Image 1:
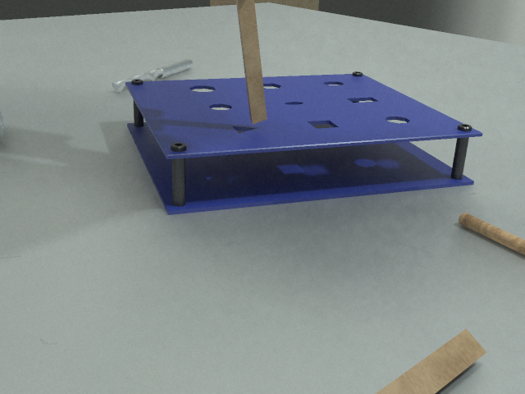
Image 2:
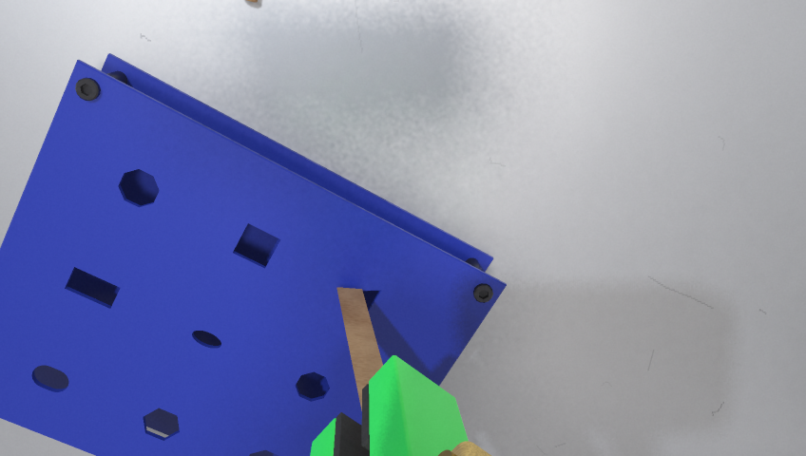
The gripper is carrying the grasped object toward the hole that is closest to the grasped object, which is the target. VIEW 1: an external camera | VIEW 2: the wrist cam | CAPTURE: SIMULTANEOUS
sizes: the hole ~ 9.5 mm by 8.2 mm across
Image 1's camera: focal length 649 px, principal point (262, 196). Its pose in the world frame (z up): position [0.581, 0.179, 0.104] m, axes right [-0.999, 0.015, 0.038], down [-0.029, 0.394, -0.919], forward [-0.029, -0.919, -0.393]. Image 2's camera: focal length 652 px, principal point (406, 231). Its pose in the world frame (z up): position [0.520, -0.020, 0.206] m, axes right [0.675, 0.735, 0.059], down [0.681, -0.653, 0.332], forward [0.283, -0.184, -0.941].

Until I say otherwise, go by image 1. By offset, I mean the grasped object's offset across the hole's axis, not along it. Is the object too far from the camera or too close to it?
Too far from the camera, by 1.4 mm.

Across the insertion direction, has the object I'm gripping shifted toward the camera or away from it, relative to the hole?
It has shifted away from the camera.

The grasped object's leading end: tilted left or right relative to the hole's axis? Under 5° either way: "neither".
right

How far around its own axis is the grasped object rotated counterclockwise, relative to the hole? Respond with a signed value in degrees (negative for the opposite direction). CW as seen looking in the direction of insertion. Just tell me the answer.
-10

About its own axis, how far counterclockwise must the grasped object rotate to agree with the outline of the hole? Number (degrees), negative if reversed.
10

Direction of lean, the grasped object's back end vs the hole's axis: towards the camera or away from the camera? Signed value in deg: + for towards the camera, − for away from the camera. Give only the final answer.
3

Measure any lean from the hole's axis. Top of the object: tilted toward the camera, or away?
Toward

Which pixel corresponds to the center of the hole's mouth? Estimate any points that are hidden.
(242, 129)

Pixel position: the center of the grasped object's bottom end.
(256, 120)

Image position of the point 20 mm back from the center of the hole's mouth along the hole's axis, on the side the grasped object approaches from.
(243, 81)

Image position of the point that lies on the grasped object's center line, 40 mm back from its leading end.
(245, 23)

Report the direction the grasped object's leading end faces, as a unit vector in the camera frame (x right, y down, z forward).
[0.10, 0.89, 0.44]

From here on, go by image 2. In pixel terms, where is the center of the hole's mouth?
(365, 299)

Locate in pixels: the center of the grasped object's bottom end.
(348, 294)

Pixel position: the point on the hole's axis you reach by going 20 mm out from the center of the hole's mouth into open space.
(365, 330)

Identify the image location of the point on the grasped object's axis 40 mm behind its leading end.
(366, 373)

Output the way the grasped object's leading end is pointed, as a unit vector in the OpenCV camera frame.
[-0.19, -0.39, 0.90]

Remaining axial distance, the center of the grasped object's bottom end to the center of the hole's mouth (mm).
3.4 mm

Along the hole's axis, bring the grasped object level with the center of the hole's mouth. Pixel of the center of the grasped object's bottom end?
(348, 289)

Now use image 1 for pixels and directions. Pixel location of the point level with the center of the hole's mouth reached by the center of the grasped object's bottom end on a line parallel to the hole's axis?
(256, 128)
